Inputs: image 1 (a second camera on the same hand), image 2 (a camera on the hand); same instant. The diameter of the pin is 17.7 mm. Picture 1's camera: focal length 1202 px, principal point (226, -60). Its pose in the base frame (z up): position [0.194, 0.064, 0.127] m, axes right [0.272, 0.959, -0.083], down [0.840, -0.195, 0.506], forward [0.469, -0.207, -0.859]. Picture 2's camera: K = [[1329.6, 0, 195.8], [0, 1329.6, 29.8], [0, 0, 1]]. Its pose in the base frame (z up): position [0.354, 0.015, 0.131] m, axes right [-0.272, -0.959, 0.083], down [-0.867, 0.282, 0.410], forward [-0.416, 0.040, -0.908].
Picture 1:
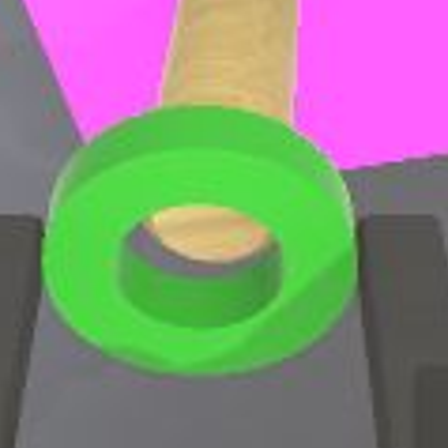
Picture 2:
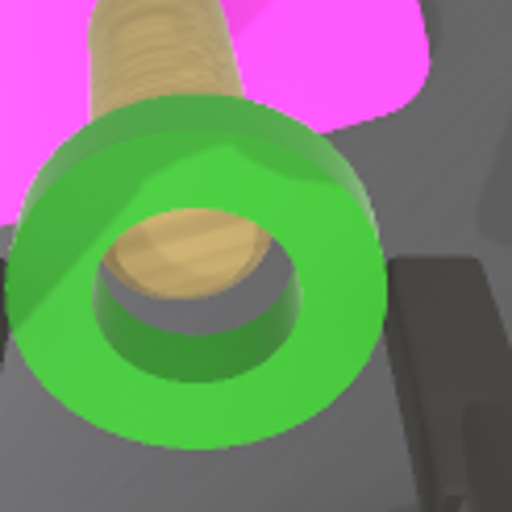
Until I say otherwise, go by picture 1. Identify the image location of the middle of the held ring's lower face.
(201, 221)

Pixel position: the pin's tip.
(210, 218)

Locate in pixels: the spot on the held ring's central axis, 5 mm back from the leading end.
(200, 253)

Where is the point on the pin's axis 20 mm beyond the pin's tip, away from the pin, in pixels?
(191, 358)

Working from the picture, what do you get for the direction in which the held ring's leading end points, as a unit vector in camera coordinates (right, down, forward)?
[0.00, -0.51, 0.86]

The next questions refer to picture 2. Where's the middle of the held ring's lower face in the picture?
(196, 253)

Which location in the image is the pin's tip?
(185, 236)

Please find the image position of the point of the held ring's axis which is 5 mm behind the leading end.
(196, 284)

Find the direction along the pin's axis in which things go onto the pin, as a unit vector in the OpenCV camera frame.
[-0.08, -0.41, 0.91]

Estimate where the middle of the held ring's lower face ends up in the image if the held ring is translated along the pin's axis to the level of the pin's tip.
(194, 244)

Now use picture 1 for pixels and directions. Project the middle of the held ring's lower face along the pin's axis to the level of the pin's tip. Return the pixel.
(202, 211)

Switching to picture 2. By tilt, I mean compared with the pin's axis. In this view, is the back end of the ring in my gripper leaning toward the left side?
Yes

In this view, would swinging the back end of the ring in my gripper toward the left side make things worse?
Yes

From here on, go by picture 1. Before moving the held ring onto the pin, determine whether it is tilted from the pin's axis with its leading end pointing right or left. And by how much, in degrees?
left, 5°

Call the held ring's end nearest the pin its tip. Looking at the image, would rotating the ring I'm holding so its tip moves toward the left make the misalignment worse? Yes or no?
Yes
